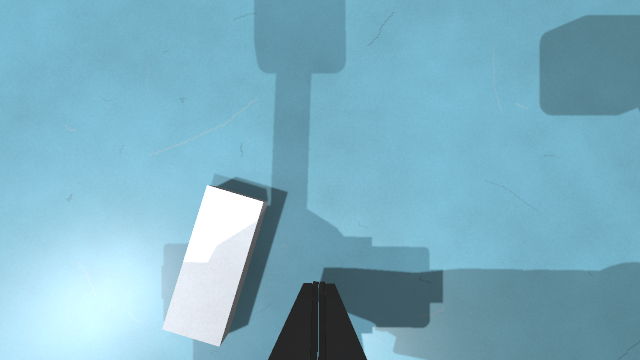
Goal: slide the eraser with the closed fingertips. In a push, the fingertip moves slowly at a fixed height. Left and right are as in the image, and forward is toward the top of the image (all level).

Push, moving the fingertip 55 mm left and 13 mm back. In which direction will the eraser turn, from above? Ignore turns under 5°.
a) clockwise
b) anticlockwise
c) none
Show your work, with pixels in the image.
The push goes from [318, 294] to [185, 327].
In the image, it goes mostly left.
The center of mass is at [218, 261].
The push's line passes below the center of mass.
Pushing left, below the center of mass, turns it clockwise.
Answer: a

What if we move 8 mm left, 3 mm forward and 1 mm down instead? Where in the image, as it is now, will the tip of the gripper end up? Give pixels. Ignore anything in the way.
[300, 285]

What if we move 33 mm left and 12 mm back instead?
[237, 323]

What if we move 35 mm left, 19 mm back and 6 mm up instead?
[230, 348]

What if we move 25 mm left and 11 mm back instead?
[259, 322]

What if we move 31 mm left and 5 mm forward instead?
[244, 282]
